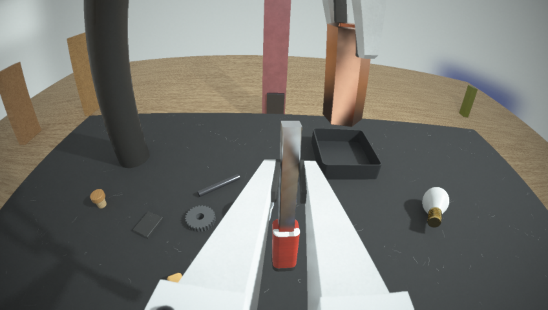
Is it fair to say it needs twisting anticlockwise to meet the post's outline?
Yes
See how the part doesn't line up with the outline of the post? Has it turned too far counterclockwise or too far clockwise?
clockwise
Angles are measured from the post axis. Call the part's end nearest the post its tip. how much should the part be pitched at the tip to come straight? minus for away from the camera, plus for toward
+12°
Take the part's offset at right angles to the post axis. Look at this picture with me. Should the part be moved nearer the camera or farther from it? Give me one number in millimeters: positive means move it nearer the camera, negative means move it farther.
+8.4 mm
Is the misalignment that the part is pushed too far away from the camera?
Yes
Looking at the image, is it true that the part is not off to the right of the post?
No
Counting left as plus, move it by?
25.2 mm
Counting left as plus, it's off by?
-25.2 mm
